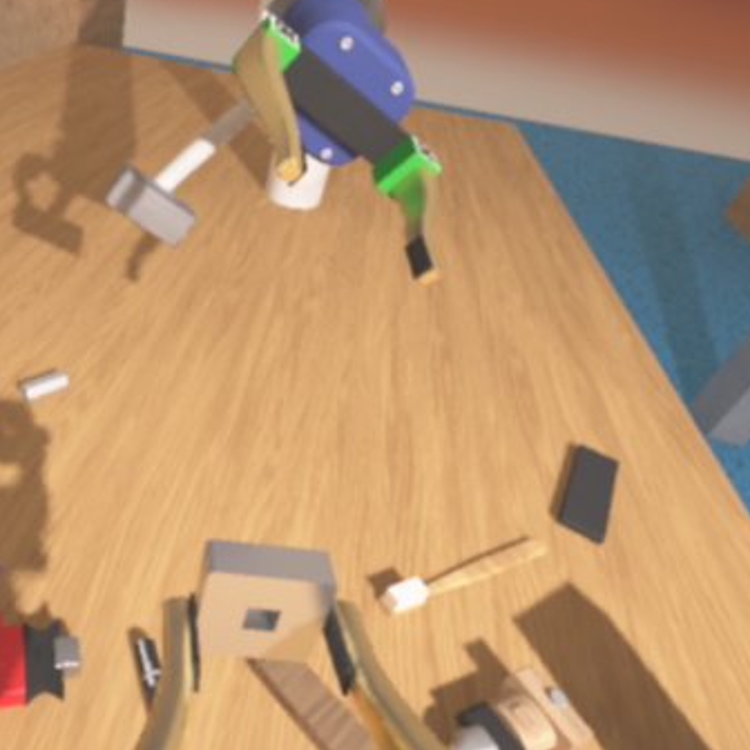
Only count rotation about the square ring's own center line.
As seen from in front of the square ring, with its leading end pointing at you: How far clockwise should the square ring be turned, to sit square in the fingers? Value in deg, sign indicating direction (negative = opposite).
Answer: 6.0
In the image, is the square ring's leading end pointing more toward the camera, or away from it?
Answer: away
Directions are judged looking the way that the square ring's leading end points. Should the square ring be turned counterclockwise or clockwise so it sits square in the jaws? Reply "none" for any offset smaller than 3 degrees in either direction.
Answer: counterclockwise
